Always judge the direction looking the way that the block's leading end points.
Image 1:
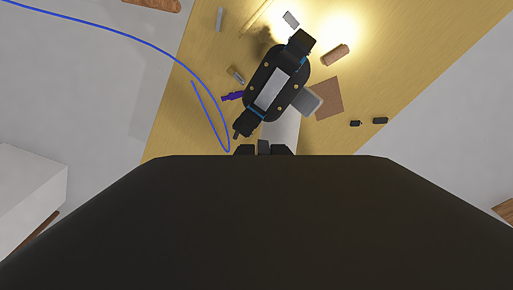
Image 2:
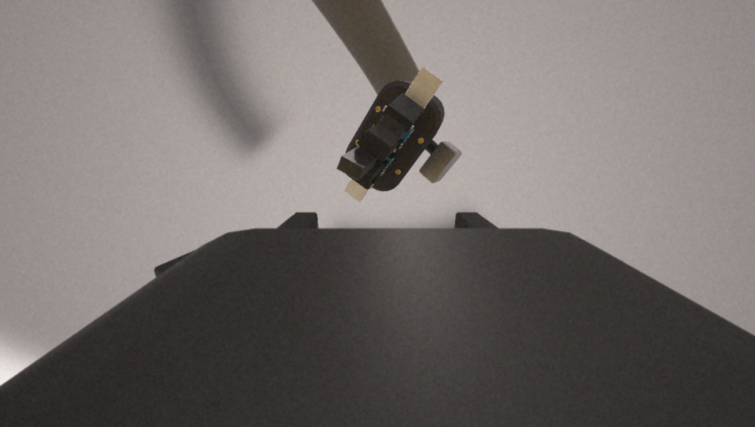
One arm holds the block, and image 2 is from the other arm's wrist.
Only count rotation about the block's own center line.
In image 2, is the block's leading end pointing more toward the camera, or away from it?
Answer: Toward
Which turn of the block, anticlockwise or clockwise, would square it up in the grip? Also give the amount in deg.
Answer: 8° anticlockwise
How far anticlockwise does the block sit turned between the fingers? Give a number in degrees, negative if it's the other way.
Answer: -8
